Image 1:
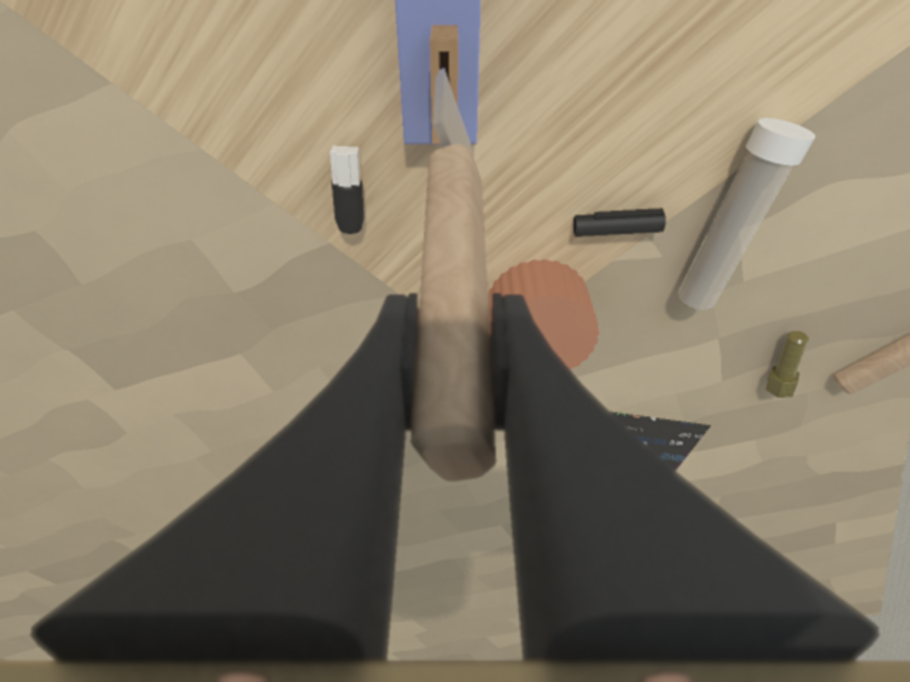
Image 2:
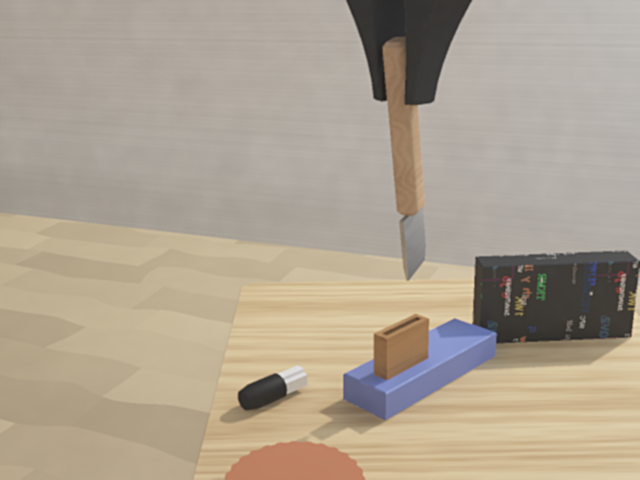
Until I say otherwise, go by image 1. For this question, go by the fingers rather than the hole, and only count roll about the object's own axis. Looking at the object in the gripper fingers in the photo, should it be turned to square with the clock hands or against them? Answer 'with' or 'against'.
with
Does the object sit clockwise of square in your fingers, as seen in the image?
No
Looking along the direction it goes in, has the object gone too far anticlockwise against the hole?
Yes
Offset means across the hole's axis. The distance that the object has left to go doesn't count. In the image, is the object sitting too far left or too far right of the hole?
Right
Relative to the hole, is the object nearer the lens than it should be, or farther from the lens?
Nearer
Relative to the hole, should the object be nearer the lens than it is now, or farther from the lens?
Farther
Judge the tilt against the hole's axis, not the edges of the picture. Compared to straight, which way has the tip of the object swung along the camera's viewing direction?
Toward the camera
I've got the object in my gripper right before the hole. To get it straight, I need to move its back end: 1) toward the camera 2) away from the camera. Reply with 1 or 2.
1
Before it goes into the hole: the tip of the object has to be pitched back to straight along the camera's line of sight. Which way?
Away from the lens
